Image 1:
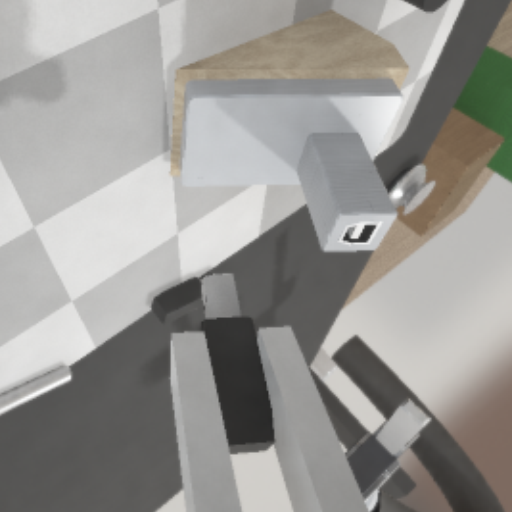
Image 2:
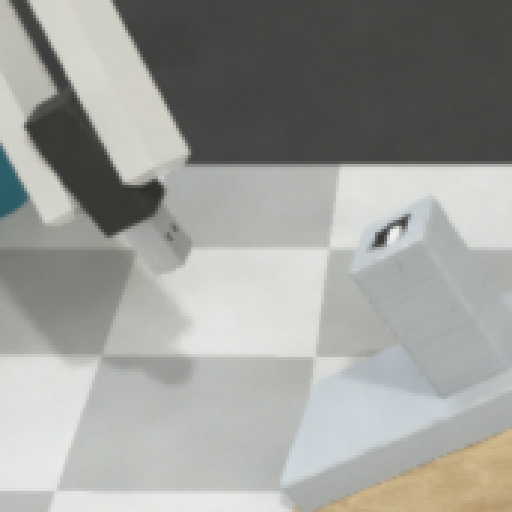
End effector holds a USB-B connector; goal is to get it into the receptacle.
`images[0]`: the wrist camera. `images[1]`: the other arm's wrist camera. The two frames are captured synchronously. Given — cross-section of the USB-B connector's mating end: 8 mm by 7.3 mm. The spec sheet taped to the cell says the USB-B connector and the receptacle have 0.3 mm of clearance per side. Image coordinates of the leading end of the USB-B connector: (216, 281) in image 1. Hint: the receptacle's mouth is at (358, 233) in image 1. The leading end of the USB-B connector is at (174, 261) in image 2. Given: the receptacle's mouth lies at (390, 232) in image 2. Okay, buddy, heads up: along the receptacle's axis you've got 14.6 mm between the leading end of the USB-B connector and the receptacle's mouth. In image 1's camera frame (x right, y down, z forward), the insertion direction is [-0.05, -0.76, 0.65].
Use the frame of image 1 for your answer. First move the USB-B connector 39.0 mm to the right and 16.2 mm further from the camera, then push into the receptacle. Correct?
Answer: No. Tilt the USB-B connector's back end 3° nearer to the camera, pivoting on its leading end. Then make that move, and slide it straight in.
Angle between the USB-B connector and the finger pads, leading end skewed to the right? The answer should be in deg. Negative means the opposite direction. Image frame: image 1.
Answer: -1
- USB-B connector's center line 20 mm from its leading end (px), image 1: (229, 359)
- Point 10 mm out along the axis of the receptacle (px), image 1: (370, 263)
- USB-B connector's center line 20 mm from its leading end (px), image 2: (112, 182)
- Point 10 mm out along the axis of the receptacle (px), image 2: (361, 191)
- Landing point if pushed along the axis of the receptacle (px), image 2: (217, 317)
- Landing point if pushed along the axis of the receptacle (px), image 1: (209, 235)
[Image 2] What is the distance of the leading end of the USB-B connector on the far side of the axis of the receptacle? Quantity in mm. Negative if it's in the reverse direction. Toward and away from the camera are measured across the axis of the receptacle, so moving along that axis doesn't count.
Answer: +20.7
